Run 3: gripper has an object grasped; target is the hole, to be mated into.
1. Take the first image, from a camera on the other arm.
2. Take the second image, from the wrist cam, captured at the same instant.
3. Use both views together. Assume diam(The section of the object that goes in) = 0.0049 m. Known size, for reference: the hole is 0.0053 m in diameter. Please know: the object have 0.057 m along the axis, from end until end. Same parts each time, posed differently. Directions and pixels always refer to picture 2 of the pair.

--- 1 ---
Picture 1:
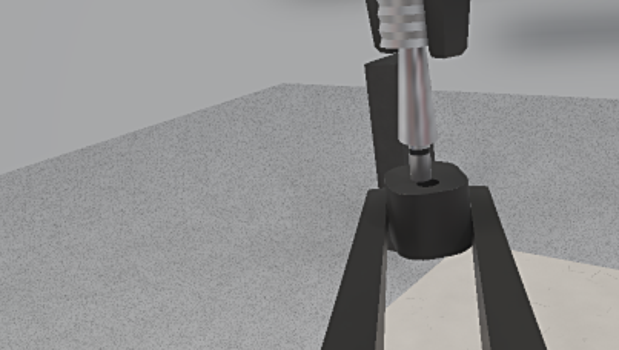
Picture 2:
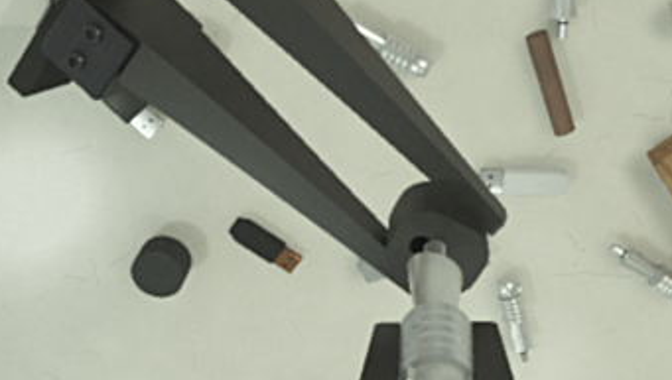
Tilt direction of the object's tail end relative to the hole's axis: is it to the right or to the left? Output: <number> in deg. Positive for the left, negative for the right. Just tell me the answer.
0

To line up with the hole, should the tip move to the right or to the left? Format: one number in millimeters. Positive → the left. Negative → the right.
3.1

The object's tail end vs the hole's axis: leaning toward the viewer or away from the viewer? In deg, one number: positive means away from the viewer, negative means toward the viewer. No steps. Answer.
2

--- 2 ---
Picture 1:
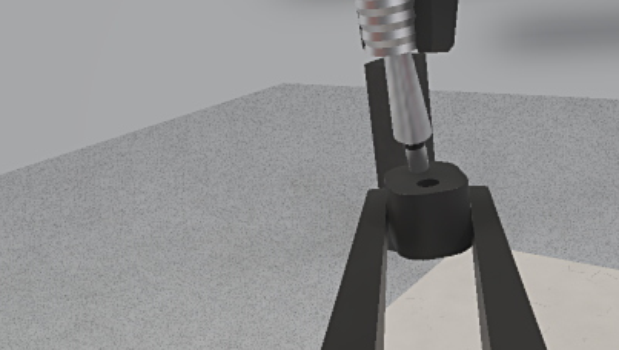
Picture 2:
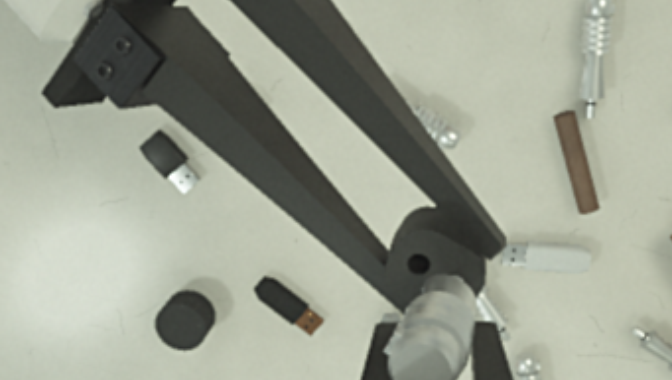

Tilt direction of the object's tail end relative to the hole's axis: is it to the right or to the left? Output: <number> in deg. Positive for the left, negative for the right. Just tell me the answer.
5

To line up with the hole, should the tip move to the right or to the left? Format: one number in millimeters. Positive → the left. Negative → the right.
8.6

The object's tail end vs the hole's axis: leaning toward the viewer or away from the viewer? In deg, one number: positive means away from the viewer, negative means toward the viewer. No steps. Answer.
-9

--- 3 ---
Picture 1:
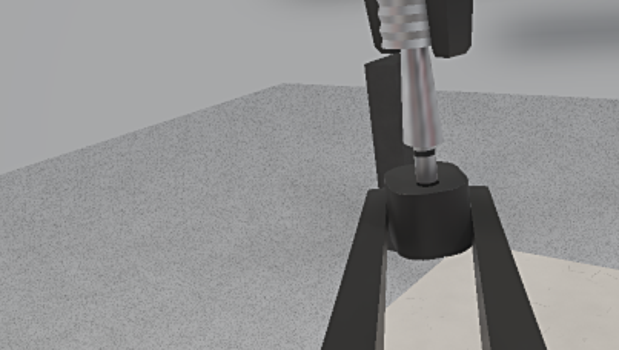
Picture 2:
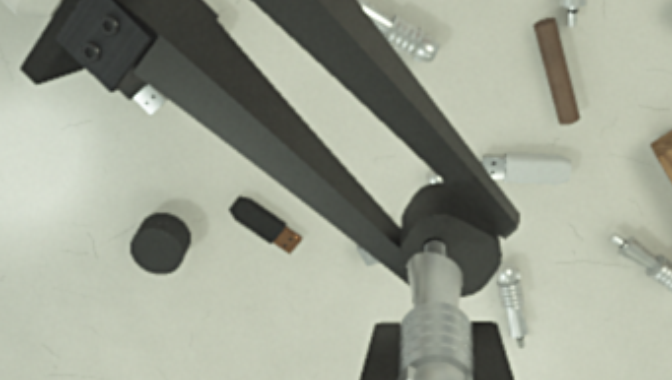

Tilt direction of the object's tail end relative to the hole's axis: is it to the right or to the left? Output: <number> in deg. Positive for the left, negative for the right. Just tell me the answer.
0

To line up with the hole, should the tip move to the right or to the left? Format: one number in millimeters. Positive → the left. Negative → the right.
0.1

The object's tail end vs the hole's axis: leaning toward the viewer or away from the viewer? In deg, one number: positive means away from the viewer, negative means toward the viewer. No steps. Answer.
0

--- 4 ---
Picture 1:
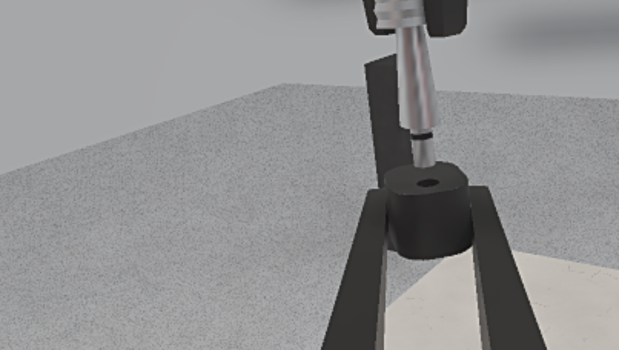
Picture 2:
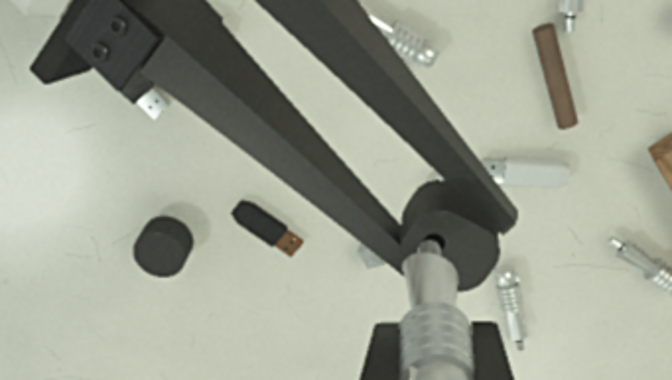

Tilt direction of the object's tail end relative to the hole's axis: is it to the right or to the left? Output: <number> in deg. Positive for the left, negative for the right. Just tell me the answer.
-2

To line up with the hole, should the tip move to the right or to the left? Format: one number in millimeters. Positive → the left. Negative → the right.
-1.1

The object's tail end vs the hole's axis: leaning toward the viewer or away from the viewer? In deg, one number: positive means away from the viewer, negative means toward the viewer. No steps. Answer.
0
